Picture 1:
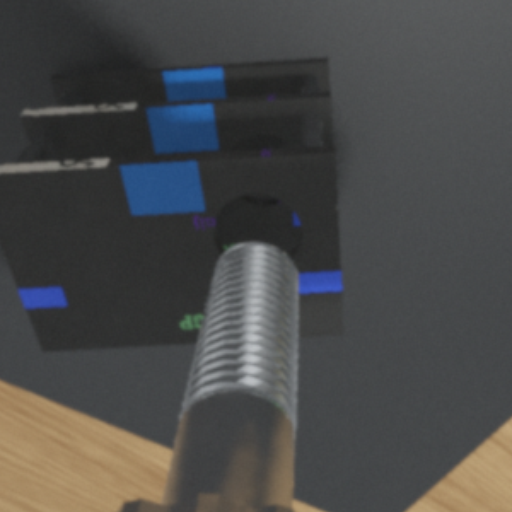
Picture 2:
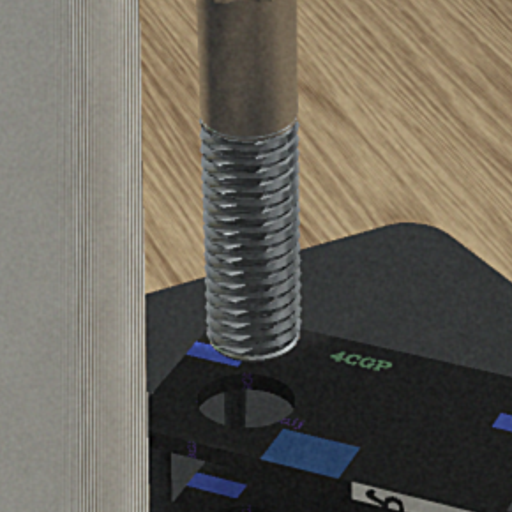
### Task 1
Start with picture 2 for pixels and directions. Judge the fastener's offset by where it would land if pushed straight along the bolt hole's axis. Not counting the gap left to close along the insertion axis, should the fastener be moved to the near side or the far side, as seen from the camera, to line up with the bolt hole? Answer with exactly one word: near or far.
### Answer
near

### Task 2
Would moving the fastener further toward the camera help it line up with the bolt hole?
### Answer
Yes

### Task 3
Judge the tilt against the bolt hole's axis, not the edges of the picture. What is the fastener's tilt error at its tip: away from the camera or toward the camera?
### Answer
The tip is off by 3.8° away from the camera.

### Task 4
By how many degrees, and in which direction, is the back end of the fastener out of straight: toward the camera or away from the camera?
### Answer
3.8°, toward the camera

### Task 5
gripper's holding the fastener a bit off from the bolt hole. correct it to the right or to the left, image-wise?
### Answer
to the left

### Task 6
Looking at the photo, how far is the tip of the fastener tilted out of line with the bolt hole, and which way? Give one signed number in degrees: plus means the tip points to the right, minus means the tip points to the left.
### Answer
1.6°
